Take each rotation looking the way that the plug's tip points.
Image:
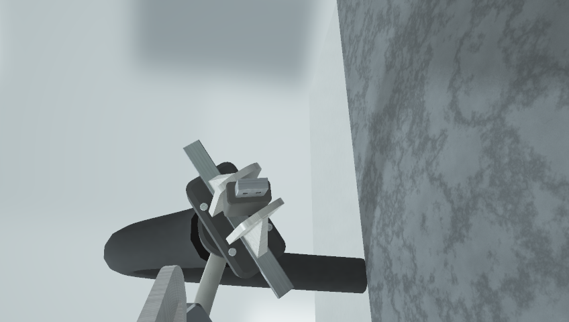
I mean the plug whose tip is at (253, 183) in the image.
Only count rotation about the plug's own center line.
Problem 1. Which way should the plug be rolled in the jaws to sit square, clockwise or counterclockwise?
Clockwise

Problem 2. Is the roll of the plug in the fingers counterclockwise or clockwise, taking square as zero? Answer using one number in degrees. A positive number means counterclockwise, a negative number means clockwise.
29

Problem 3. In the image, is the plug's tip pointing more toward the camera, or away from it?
Toward
